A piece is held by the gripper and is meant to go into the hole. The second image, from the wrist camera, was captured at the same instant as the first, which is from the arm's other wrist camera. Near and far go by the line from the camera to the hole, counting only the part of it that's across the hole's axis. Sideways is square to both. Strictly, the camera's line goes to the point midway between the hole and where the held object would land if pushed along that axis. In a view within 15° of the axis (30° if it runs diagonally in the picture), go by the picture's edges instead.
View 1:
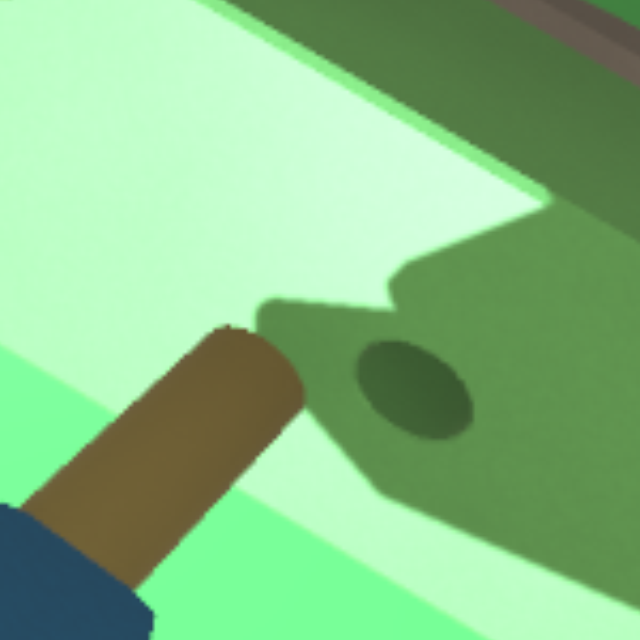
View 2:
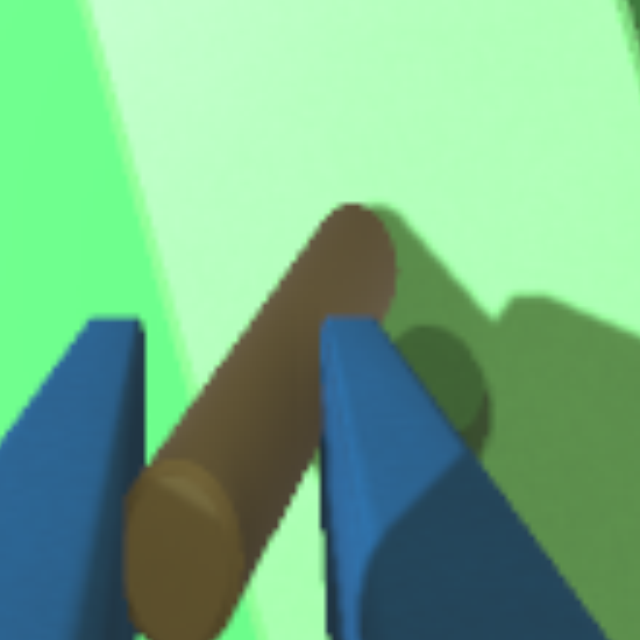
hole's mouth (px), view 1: (411, 391)
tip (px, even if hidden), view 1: (259, 368)
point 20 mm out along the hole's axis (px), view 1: (291, 486)
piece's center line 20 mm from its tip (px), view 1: (122, 504)
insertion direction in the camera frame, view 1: [0.24, -0.28, 0.93]
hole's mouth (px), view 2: (436, 400)
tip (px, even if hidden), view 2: (353, 268)
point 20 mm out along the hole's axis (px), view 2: (437, 457)
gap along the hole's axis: 4.1 mm
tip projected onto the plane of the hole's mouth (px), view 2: (355, 261)
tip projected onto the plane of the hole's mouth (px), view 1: (284, 351)
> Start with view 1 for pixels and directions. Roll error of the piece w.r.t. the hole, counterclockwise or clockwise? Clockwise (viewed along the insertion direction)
clockwise
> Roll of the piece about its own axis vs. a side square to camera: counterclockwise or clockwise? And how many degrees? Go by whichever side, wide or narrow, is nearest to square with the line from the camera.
counterclockwise, 2.6°
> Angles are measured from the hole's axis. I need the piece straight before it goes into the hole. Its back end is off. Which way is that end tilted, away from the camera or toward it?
Away from the camera.
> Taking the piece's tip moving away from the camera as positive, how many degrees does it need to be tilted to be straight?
5.0°
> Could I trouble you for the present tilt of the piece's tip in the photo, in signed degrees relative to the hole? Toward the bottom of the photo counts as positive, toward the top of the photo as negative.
-7.2°
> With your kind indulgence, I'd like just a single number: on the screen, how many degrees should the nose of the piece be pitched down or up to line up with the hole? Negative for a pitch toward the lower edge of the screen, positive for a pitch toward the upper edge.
-7.2°
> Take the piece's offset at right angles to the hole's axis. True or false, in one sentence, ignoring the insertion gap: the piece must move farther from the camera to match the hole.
False, it must not move farther from the camera.
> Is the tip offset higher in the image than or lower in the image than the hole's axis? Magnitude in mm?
higher, 7.9 mm
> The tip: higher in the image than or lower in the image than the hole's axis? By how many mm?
higher, 7.9 mm
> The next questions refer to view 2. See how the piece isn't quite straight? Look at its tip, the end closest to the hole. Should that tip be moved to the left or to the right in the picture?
Left
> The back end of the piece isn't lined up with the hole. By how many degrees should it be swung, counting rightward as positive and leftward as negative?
+6.1°
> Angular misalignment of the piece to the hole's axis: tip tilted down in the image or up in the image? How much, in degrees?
up, 6.2°
